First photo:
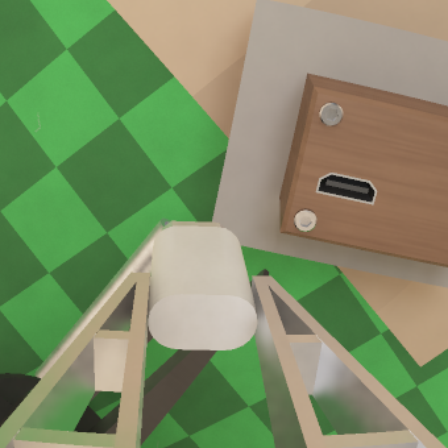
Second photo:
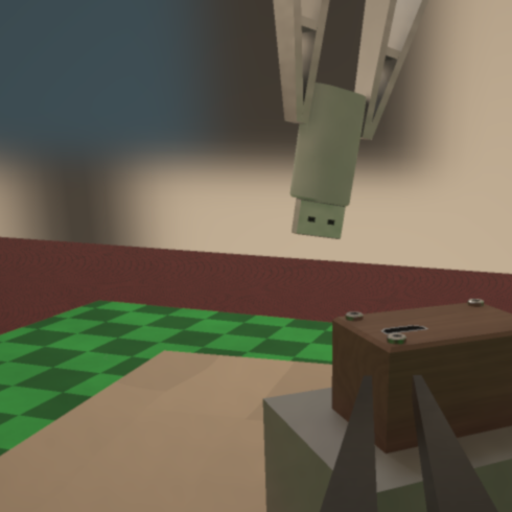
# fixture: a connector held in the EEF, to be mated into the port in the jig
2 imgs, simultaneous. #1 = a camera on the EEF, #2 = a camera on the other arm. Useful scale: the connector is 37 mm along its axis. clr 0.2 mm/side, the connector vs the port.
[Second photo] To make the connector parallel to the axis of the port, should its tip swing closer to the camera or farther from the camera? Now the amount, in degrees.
farther, 5°
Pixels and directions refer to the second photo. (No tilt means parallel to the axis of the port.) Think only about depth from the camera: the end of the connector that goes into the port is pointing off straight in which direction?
Toward the camera
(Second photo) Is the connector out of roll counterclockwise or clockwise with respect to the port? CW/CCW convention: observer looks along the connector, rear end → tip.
counterclockwise
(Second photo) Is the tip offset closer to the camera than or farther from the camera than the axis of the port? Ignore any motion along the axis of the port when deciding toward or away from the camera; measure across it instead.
closer
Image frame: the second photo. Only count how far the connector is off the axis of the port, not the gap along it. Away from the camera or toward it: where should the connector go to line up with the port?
Away from it
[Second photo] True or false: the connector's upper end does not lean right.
false
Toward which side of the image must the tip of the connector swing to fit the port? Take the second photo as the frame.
Right
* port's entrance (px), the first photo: (347, 187)
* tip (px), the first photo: (195, 231)
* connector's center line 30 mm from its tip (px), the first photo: (201, 301)
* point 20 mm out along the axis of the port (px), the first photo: (357, 213)
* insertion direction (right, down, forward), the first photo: [0.16, -0.24, 0.96]
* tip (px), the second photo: (314, 235)
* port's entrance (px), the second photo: (403, 329)
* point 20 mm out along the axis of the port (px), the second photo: (406, 266)
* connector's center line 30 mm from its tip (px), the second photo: (332, 118)
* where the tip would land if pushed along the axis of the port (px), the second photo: (314, 348)
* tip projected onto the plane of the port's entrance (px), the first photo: (211, 187)
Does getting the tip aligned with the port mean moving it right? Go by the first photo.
yes
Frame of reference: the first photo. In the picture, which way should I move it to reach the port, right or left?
right
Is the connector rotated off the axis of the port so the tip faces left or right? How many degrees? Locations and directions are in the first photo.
left, 9°
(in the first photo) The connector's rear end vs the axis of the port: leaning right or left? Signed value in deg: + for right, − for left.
+9
